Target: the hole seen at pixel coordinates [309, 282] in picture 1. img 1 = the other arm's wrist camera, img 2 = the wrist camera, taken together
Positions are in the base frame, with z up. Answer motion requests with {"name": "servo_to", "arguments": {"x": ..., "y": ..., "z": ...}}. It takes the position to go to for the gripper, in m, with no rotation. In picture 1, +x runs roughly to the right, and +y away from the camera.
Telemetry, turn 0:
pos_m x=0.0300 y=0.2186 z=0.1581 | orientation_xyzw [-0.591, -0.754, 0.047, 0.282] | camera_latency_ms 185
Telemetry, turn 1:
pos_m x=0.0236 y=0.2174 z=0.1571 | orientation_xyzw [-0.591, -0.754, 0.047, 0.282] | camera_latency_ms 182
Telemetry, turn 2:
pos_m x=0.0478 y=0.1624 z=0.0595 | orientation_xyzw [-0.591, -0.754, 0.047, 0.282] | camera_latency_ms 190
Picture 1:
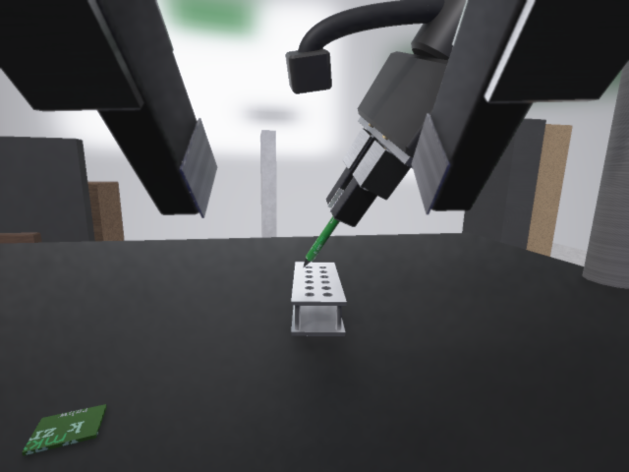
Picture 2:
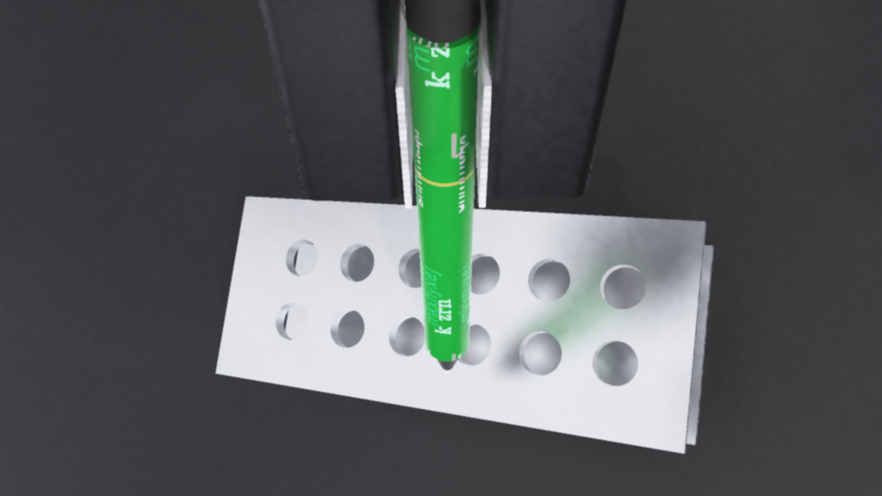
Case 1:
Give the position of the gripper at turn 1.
x=0.0236 y=0.2174 z=0.1571
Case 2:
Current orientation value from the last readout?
[-0.591, -0.754, 0.047, 0.282]
